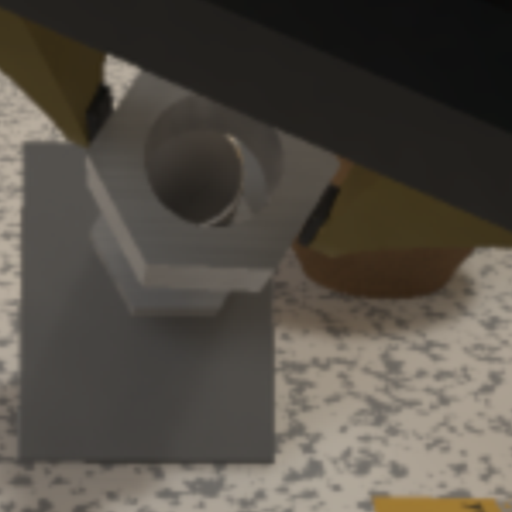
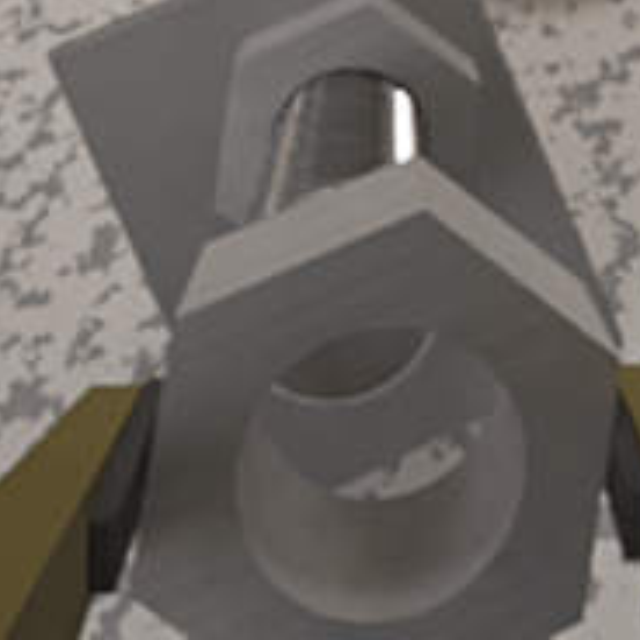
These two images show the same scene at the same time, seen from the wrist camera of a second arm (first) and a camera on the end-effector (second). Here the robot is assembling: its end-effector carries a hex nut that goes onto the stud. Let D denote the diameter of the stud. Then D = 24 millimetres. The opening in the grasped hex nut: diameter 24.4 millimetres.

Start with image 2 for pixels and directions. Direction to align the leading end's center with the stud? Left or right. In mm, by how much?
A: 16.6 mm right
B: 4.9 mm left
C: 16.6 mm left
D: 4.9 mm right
B
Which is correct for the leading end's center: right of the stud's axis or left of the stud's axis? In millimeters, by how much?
right, 4.9 mm
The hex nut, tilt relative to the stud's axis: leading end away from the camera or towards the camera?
away
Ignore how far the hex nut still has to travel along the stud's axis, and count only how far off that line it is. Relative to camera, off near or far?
Far
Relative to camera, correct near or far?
Near
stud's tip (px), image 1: (188, 172)
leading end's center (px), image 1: (203, 191)
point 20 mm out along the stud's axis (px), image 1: (193, 143)
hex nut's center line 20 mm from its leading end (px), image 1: (213, 159)
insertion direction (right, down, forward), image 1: [-0.03, 0.11, 0.99]
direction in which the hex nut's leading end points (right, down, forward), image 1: [-0.05, 0.15, 0.99]
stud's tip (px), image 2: (336, 299)
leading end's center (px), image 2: (380, 374)
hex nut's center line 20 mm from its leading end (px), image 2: (383, 471)
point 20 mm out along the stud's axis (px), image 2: (328, 386)
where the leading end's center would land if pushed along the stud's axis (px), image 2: (380, 338)
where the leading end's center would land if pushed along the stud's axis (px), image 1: (200, 201)
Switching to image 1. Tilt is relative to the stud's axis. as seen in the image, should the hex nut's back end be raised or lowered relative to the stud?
it should be lowered.
